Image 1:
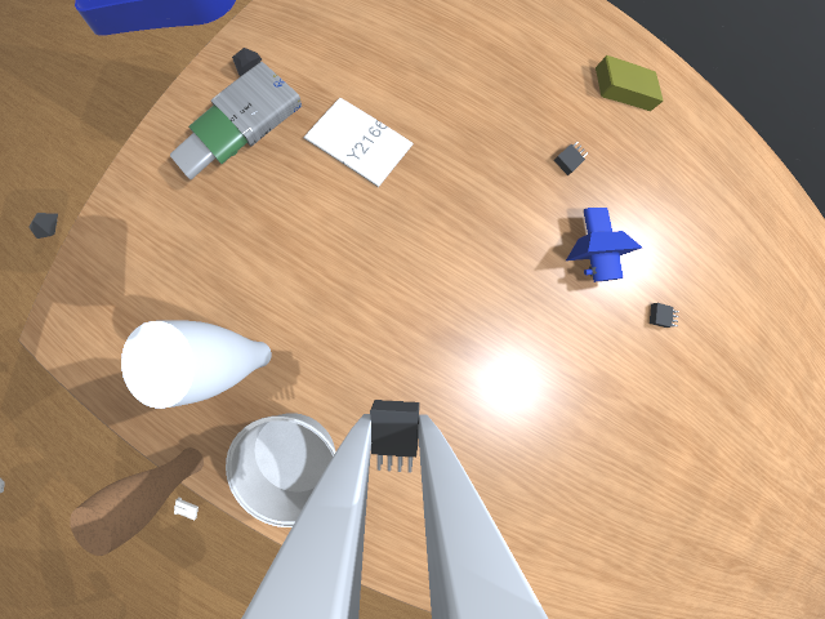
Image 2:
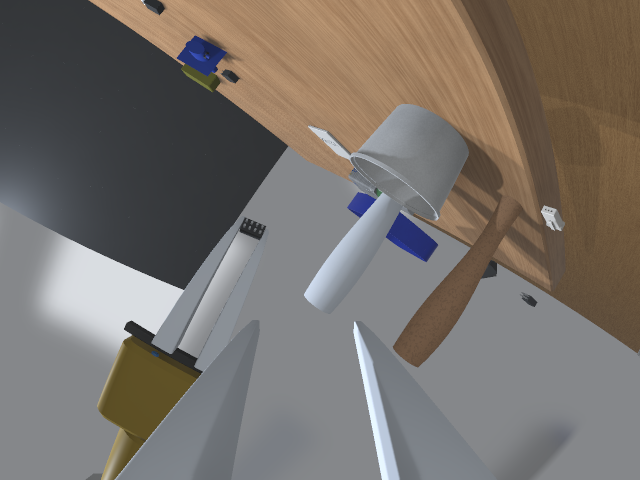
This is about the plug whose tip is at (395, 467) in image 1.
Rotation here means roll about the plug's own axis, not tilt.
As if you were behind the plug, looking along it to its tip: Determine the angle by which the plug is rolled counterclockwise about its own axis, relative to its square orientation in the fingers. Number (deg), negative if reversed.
-7
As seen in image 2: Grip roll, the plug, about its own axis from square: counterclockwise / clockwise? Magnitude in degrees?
7° counterclockwise
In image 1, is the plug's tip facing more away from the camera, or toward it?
away
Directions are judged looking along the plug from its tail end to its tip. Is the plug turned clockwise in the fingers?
yes
